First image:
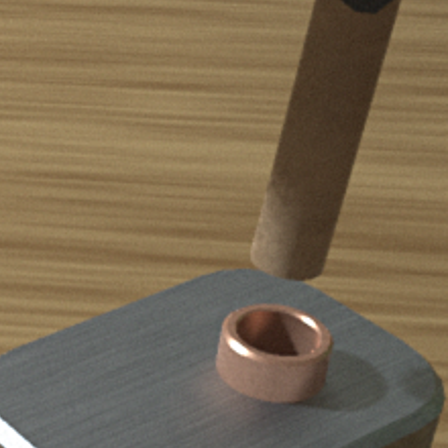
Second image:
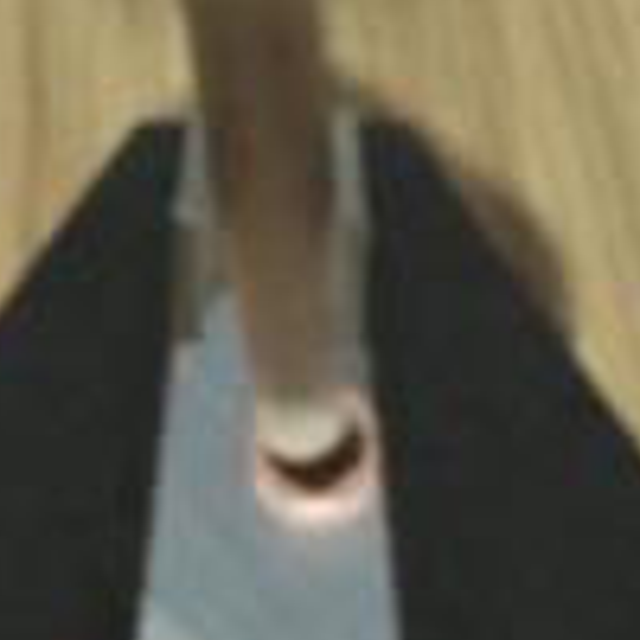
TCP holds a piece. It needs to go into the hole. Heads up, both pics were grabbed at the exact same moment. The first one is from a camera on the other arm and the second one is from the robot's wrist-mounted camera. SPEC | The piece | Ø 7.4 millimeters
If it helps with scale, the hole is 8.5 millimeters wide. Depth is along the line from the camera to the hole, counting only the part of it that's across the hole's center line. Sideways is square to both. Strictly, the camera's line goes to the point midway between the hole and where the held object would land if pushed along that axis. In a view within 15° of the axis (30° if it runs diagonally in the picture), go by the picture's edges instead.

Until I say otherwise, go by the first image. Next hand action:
Swing the piece's tail end 3 degrees to the left and 2 degrees nearer to the camera, pivoting on its tip. Move the piece 0.6 mm to the right and 1.1 mm nearer to the camera. Then slide it straight in.
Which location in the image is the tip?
[286, 261]
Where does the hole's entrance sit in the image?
[278, 331]
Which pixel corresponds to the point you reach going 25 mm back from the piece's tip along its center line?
[348, 35]
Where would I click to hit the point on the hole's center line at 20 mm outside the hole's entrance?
[312, 165]
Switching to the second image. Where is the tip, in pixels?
[300, 412]
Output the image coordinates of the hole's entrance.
[315, 439]
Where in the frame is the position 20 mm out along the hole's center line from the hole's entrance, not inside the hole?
[312, 350]
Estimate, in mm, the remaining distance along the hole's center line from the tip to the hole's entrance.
8.0 mm
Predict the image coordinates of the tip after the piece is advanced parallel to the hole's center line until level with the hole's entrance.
[301, 445]
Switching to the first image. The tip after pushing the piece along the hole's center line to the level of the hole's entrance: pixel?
[273, 325]
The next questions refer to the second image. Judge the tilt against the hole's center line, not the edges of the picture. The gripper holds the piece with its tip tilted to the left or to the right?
The tip is tilted to the right.
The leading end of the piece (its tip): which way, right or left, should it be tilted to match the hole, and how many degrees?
Left, 2°
